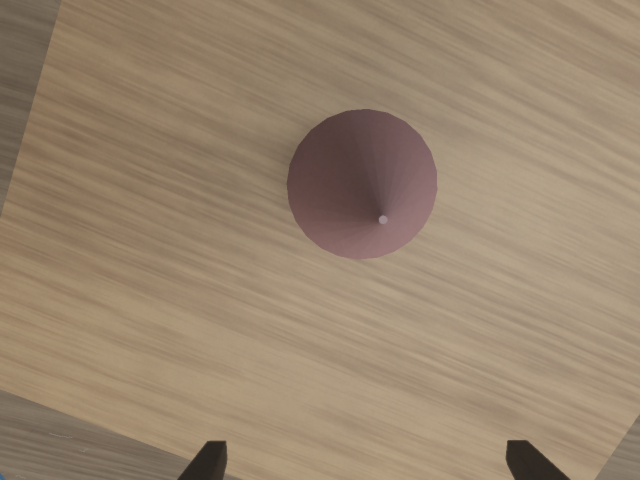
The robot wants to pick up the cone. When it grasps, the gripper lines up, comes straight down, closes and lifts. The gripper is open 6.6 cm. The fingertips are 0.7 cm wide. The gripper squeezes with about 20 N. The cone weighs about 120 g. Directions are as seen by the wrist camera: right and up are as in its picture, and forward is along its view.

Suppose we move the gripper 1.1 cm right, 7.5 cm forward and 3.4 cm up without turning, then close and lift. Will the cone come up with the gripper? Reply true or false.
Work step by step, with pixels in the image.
Open fingertips: (293, 280) and (459, 279)
Their height above the table: 5.7 cm
Way in: clear.
Between the pads: nothing. They close 1.4 cm to the side of it.
Answer: false
